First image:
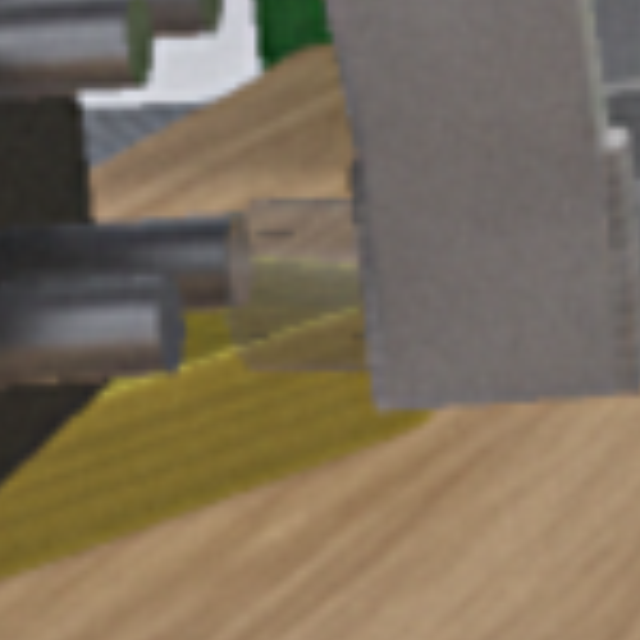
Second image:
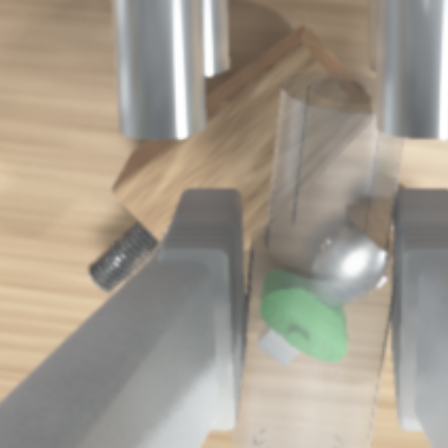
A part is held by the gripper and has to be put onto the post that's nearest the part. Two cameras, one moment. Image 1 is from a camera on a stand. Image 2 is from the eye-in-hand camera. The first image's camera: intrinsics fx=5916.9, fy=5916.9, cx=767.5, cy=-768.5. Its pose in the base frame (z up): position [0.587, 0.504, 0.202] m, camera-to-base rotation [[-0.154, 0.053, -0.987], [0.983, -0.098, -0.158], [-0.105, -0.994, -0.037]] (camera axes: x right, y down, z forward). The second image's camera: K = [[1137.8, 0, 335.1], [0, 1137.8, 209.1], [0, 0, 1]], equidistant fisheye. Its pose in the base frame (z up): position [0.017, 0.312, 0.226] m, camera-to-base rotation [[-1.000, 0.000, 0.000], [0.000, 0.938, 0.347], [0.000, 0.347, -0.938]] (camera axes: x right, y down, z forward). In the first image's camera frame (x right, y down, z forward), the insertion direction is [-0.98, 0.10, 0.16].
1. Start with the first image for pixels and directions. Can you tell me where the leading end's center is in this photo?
(255, 283)
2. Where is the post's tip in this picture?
(240, 259)
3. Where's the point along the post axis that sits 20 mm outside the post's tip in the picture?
(432, 245)
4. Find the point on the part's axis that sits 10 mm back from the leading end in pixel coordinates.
(349, 285)
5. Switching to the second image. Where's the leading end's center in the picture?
(346, 90)
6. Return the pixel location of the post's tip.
(405, 67)
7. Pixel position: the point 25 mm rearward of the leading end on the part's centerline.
(324, 259)
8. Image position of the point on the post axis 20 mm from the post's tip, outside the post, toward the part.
(402, 210)
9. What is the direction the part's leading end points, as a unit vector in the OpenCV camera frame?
[0.12, -0.91, -0.40]
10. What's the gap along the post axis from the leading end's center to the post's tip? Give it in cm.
0.34 cm
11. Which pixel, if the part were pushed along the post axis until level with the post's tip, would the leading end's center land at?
(346, 65)
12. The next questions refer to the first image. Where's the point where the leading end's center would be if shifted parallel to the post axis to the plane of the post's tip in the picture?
(223, 286)
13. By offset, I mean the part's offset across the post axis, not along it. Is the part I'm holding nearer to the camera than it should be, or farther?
It's nearer than it should be.
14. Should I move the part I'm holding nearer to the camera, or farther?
I should move it farther.
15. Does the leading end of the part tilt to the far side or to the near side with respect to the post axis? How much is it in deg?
6 degrees to the far side
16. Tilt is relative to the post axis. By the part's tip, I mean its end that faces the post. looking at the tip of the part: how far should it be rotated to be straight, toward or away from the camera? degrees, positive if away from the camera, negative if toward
-6°
